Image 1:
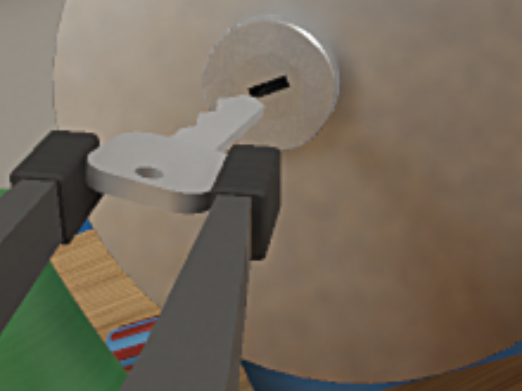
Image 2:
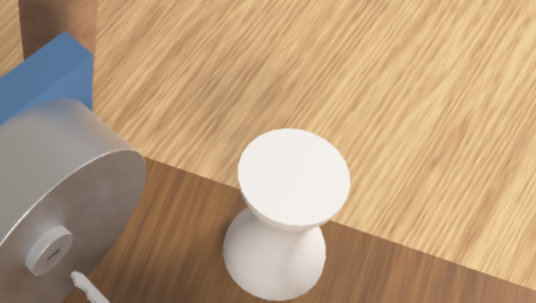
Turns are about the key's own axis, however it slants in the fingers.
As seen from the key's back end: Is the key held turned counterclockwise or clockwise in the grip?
Clockwise

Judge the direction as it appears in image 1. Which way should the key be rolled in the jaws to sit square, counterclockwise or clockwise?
Counterclockwise

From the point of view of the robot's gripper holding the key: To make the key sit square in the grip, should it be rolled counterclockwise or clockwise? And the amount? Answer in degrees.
Counterclockwise, 9 degrees

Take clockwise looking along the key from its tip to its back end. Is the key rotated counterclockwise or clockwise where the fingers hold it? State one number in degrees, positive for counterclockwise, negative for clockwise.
9
